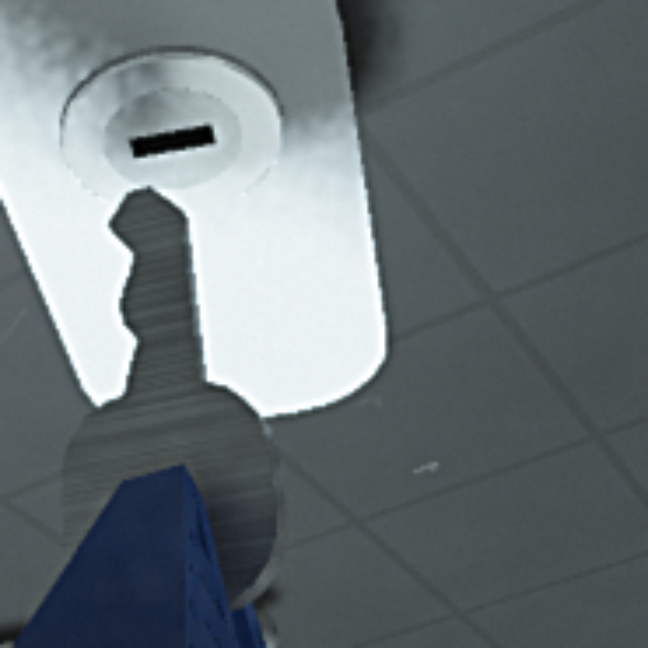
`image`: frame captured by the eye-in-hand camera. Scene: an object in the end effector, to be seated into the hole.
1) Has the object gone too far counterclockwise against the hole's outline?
Yes
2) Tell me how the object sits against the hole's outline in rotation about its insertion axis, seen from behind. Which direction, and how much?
Counterclockwise, 9 degrees
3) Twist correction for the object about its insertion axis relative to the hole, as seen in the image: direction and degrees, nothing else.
clockwise 9°
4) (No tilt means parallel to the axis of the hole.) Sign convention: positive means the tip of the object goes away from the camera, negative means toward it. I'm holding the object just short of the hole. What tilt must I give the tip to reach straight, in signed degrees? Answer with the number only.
16
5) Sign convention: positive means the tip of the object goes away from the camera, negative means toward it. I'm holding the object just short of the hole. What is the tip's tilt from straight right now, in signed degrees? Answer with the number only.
-16
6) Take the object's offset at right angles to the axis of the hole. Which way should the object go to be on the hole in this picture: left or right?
right
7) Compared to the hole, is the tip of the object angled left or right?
Left.
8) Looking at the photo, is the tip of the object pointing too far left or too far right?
It's pointing too far left.
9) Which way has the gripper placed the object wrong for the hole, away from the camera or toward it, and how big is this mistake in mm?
Away from the camera, 1.2 mm.
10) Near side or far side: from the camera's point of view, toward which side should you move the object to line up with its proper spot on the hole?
Near side
